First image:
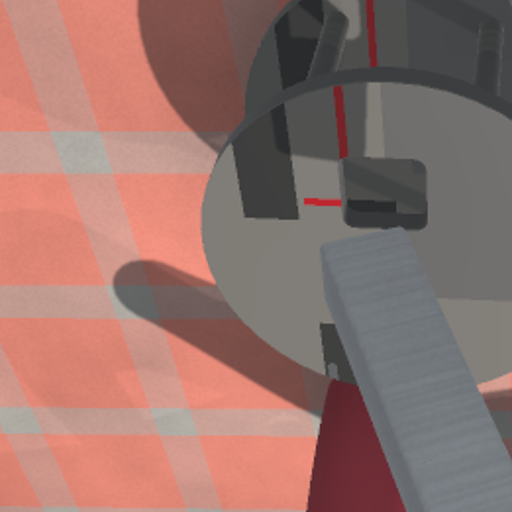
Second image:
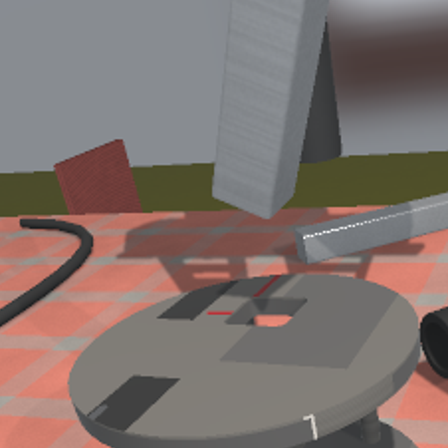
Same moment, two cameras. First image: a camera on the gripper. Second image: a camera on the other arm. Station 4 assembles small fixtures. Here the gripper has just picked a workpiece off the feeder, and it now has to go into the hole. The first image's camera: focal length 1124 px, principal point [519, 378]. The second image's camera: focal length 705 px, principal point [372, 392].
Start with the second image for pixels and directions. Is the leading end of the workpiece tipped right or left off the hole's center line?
Left
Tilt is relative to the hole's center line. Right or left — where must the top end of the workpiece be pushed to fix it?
It must be pushed to the left.
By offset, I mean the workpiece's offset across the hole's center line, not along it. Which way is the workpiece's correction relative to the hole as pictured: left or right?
Left
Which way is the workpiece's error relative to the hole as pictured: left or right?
Right
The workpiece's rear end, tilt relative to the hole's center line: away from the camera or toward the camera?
Toward
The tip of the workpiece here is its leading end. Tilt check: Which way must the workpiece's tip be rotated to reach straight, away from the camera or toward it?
The tip must be rotated 17.8° toward the camera.
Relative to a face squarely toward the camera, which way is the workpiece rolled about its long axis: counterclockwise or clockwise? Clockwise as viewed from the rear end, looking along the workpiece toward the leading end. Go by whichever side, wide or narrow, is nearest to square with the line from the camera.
Clockwise
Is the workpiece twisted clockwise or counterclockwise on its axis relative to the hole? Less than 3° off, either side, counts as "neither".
neither
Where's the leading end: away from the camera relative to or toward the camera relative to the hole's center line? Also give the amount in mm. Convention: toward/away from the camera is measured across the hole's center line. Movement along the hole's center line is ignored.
Away, 4.0 mm
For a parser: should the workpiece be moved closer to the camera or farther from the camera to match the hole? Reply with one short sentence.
It should be moved closer to the camera.
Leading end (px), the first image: [364, 265]
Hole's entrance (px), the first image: [383, 194]
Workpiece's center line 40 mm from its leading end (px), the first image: [444, 455]
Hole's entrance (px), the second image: [266, 310]
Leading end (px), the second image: [253, 194]
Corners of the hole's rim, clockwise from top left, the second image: [220, 323], [251, 295], [310, 297], [283, 326]
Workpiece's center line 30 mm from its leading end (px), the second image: [273, 57]
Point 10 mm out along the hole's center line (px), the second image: [258, 270]
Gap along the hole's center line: 26.0 mm
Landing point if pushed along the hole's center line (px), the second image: [274, 302]
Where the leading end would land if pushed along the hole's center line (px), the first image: [382, 174]
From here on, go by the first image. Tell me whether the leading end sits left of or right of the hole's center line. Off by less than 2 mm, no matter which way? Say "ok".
ok
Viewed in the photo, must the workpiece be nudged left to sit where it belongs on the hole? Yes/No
No
